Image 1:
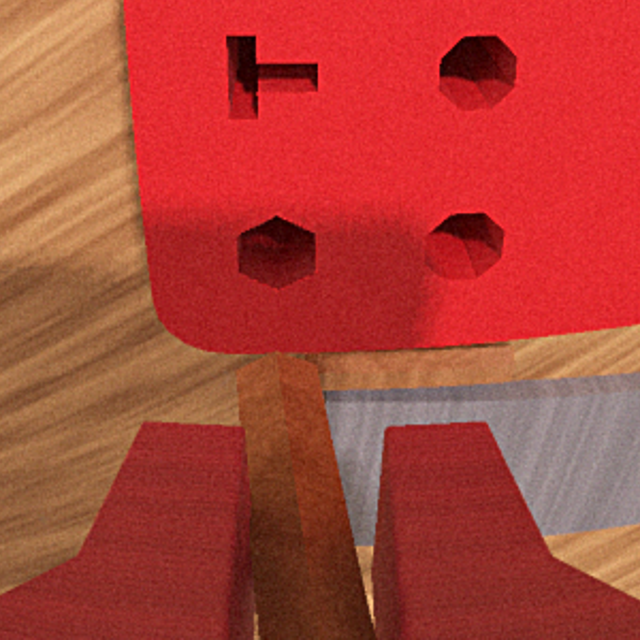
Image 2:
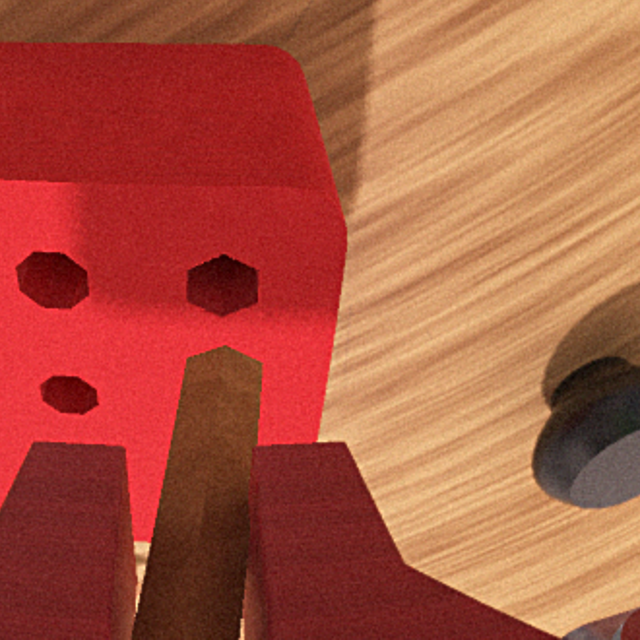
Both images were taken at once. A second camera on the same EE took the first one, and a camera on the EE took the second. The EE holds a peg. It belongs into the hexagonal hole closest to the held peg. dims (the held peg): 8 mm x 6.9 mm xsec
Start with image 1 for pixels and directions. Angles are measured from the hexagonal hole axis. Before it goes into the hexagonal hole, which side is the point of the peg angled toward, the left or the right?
It's angled toward the left.

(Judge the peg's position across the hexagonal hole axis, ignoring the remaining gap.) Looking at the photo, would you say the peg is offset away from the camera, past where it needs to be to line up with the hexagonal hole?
Yes

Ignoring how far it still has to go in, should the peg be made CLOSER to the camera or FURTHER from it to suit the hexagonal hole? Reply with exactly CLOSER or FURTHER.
CLOSER
